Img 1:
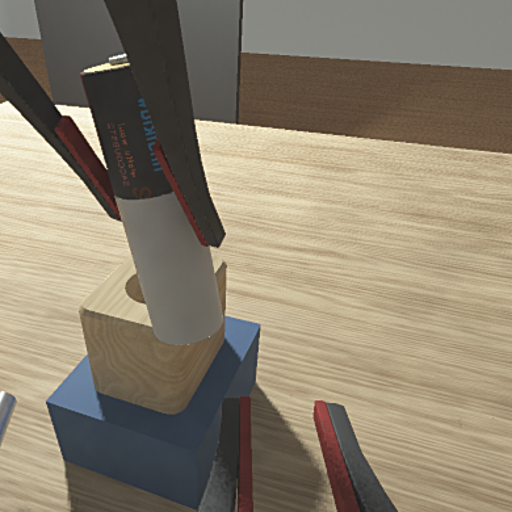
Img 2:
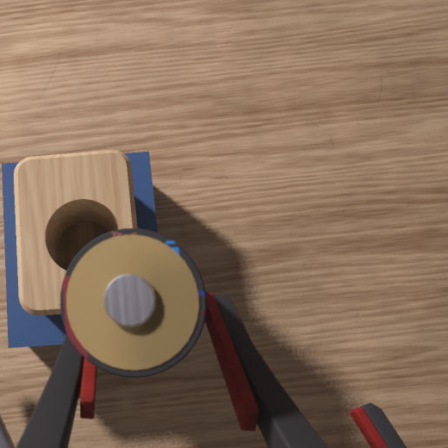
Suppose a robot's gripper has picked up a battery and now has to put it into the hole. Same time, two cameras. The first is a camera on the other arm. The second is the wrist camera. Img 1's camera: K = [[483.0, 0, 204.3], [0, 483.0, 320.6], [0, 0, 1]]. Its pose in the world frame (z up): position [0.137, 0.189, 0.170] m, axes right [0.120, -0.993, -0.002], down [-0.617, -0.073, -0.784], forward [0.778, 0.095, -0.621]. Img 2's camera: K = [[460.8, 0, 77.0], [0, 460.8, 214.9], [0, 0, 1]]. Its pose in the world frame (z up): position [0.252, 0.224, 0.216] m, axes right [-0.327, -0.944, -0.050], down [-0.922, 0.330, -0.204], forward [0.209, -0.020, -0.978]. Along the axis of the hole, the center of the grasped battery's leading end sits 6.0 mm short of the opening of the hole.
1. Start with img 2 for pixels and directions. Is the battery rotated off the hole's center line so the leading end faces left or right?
right

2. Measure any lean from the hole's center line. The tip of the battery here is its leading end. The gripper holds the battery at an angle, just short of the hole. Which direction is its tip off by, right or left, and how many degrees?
Right, 11.3 degrees

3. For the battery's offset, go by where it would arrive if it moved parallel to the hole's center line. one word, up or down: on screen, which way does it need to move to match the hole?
up

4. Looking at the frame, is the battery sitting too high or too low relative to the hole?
Too low

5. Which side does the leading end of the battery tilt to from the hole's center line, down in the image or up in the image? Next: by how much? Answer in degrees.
down, 0.2 deg
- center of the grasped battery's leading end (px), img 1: (188, 324)
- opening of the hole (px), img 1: (158, 285)
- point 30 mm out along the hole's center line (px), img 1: (153, 206)
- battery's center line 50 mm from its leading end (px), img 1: (148, 154)
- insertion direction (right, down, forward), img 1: [0.00, 0.78, 0.62]
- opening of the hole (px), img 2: (82, 236)
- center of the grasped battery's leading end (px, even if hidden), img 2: (163, 306)
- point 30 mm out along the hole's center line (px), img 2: (78, 216)
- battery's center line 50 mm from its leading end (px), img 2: (145, 303)
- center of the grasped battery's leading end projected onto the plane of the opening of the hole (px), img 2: (160, 307)
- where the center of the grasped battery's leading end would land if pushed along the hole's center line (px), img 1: (189, 340)

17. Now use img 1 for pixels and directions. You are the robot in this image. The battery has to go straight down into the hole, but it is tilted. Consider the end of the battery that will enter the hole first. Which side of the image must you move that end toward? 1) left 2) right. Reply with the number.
1

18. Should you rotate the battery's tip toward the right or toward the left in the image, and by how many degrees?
Toward the left, 9.6°
